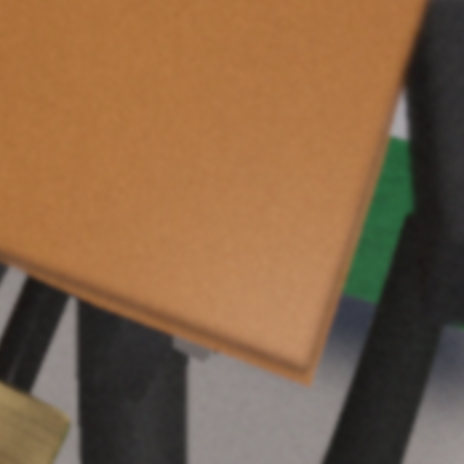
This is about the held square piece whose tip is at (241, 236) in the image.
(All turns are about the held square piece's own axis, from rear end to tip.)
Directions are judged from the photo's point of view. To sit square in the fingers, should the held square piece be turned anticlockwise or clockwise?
Anticlockwise
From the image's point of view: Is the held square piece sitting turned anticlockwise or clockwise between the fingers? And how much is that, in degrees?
Clockwise, 17°
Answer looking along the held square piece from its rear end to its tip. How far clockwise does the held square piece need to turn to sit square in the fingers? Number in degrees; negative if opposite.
-17
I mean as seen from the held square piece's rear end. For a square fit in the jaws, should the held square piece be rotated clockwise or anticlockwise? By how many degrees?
Anticlockwise, 17°
